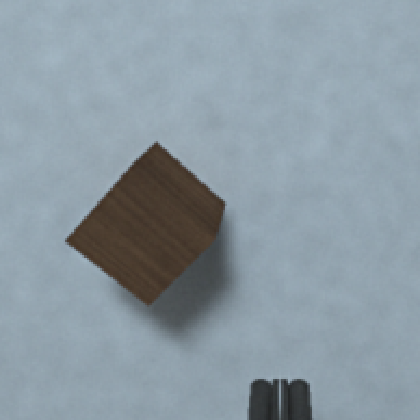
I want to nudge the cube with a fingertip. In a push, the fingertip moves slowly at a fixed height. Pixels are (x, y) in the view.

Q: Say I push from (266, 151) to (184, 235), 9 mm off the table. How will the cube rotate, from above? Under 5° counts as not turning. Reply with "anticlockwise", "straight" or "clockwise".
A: clockwise
